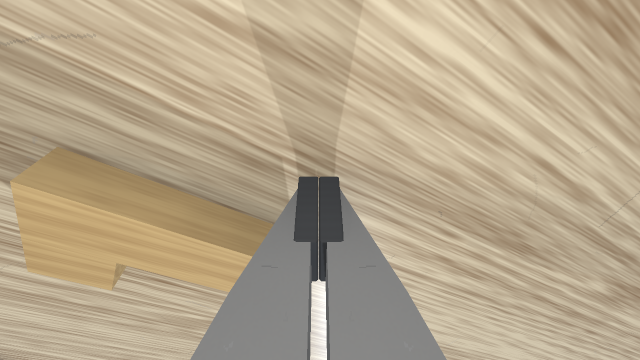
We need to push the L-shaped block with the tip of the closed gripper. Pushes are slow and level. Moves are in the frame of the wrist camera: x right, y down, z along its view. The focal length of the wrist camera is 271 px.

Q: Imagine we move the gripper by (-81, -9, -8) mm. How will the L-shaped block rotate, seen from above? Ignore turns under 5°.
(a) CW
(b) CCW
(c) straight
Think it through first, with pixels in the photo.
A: The push goes from (318, 198) to (56, 170).
In the photo, it goes mostly left.
The center of mass is at (155, 237). Projected to the push's height, it's at (158, 233).
The push's line passes above the center of mass.
Pushing left, above the center of mass, turns it counterclockwise.
Answer: b

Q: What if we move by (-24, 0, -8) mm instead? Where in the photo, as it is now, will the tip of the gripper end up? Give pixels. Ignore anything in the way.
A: (239, 200)
